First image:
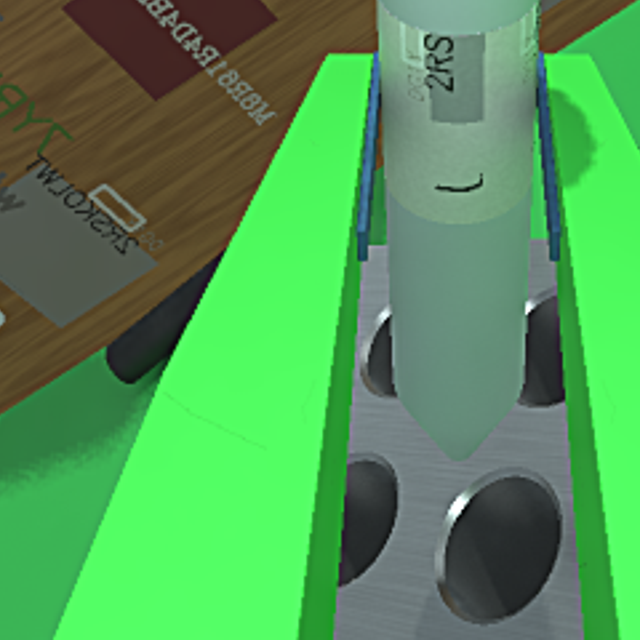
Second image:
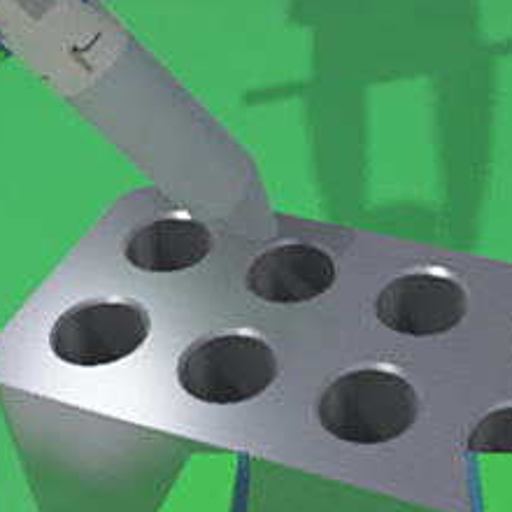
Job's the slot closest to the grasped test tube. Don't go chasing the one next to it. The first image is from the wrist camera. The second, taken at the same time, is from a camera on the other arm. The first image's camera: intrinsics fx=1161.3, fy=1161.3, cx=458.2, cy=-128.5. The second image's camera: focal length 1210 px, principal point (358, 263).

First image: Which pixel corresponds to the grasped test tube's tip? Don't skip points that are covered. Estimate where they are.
(458, 446)

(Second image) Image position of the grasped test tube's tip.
(270, 233)

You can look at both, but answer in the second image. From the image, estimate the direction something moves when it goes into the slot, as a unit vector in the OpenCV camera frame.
[0.06, 0.75, 0.66]

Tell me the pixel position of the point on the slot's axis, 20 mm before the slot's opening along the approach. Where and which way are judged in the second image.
(283, 205)

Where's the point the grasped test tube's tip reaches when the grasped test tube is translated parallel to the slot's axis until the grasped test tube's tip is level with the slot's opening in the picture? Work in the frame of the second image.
(277, 287)

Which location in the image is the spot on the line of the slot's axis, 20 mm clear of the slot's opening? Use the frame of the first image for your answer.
(429, 481)

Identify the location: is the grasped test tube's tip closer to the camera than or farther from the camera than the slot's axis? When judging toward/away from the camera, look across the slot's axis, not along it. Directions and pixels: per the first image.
farther

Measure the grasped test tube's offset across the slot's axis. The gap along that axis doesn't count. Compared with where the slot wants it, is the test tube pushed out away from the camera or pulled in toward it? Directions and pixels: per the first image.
Pushed out

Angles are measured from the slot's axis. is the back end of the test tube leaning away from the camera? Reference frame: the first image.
no

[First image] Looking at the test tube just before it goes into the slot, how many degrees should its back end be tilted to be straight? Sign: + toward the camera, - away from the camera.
-21°

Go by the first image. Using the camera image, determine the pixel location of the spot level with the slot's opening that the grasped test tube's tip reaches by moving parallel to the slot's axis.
(512, 497)

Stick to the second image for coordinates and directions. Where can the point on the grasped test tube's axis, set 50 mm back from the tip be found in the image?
(121, 89)

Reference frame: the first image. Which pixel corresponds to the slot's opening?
(497, 541)

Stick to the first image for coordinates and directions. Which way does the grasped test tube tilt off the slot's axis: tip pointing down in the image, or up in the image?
down

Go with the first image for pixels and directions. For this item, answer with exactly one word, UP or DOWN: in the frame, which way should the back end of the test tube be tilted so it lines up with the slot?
DOWN

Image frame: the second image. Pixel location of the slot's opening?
(291, 269)

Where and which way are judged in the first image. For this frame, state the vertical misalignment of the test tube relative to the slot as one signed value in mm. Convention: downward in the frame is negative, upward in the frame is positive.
+6.5 mm

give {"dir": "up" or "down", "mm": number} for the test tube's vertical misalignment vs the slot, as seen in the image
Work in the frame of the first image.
{"dir": "up", "mm": 6.5}

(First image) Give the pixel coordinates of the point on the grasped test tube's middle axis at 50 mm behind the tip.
(458, 215)
